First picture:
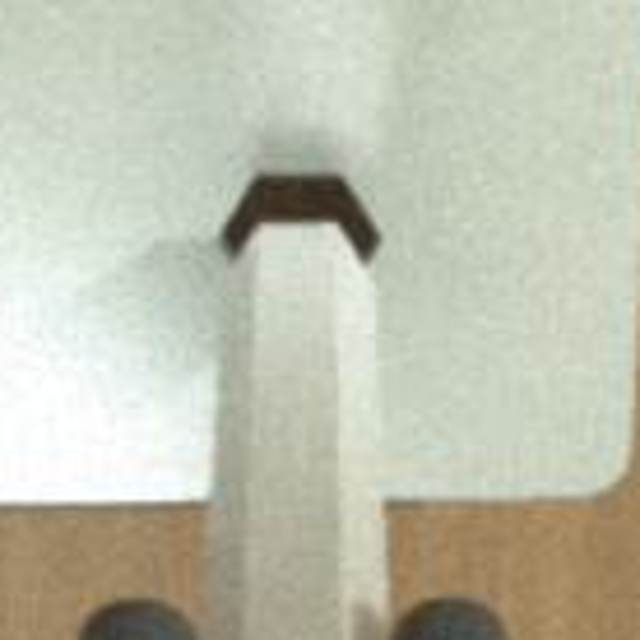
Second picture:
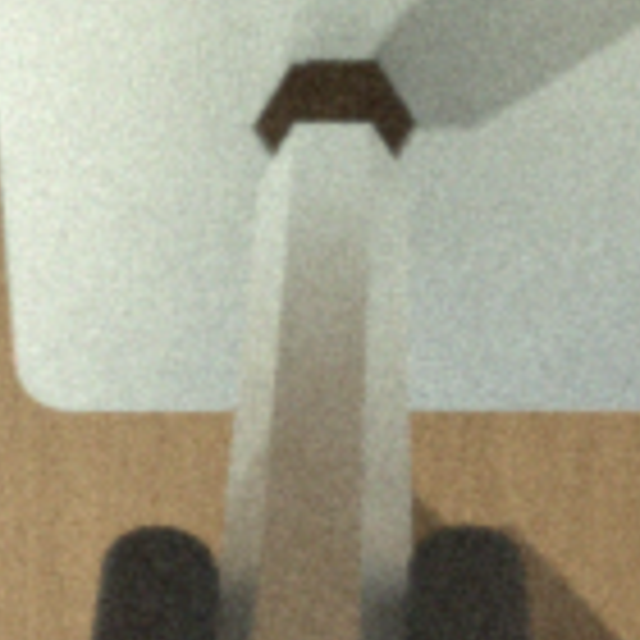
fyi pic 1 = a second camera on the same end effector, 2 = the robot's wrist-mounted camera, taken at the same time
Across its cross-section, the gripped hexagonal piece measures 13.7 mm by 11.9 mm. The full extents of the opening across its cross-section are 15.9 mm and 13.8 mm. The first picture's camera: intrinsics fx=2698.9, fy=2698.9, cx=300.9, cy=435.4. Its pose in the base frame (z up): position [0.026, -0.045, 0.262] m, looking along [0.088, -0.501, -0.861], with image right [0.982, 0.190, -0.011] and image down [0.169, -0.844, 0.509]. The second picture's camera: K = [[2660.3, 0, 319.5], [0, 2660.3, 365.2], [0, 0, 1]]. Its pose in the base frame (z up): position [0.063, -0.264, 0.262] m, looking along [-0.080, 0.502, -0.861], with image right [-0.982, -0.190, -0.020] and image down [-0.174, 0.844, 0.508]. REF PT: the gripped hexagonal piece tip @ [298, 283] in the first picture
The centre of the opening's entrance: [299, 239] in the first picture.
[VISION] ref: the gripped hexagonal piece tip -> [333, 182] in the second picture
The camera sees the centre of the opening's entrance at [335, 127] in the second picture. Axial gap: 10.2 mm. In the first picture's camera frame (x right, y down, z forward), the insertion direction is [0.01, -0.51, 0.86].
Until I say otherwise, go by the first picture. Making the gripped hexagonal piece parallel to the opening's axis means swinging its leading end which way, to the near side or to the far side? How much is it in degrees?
0°

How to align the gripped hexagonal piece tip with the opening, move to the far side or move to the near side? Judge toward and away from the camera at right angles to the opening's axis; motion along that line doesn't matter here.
far side

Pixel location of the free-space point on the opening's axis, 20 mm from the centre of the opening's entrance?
[296, 341]

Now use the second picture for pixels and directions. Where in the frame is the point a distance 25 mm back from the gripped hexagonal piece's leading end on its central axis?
[327, 317]

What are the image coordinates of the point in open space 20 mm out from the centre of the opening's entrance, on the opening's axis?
[332, 225]

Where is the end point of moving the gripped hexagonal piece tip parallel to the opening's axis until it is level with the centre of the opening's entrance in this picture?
[335, 134]

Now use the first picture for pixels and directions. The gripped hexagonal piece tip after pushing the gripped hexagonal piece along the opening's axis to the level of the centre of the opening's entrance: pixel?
[299, 233]
